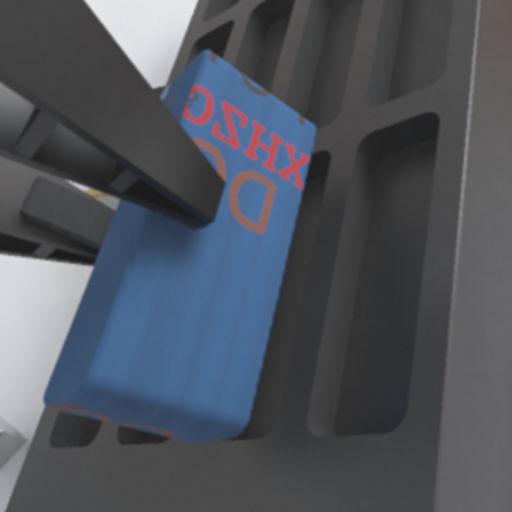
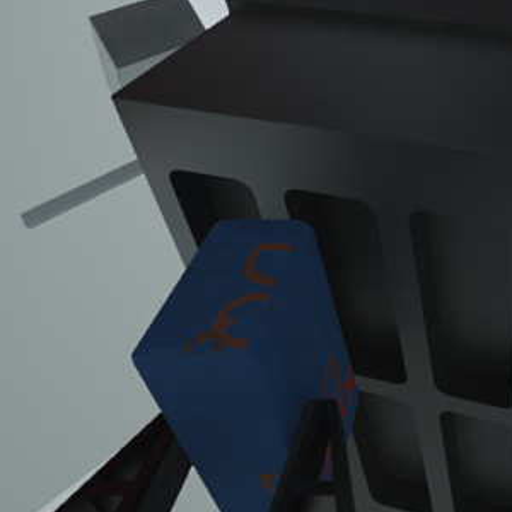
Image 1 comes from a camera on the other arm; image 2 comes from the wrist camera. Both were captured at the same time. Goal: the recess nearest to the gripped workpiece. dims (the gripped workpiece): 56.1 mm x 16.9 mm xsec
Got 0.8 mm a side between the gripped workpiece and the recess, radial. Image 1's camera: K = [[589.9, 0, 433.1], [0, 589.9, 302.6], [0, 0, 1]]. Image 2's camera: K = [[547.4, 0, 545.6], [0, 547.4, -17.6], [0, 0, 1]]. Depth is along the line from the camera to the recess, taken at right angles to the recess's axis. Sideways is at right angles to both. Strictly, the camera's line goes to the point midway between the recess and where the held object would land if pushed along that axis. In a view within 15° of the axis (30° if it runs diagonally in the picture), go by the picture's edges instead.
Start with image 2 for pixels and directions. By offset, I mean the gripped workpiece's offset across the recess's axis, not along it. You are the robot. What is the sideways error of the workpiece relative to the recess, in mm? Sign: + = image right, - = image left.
-7.2 mm
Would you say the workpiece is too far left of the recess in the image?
Yes
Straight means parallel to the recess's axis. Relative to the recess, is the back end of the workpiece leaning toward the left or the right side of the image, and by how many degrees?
Toward the right side, 10 degrees
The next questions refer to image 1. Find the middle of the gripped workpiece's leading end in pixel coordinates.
(259, 272)
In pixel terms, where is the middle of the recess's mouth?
(269, 283)
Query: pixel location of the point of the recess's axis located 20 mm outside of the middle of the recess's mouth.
(178, 229)
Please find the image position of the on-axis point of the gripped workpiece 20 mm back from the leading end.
(140, 215)
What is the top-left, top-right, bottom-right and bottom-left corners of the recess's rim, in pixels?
(266, 169), (333, 145), (273, 438), (196, 442)
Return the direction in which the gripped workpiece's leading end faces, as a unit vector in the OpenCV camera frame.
[0.67, 0.38, 0.64]
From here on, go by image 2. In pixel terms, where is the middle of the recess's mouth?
(351, 296)
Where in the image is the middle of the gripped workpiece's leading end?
(295, 320)
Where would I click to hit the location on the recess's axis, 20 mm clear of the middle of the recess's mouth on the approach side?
(292, 406)
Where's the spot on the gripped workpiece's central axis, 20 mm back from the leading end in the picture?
(244, 446)
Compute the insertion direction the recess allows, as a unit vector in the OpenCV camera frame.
[0.19, -0.43, 0.88]
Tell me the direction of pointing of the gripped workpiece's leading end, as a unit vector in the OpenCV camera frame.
[0.00, -0.45, 0.89]
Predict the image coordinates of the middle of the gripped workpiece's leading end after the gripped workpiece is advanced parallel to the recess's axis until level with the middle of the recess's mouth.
(319, 281)
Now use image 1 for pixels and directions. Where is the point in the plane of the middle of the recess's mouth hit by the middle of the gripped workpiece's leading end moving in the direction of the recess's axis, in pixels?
(292, 292)
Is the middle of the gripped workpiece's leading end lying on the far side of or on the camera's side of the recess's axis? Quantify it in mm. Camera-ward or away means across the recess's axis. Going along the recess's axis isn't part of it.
Camera's side, 7.1 mm
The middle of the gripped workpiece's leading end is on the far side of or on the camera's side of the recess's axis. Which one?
Camera's side
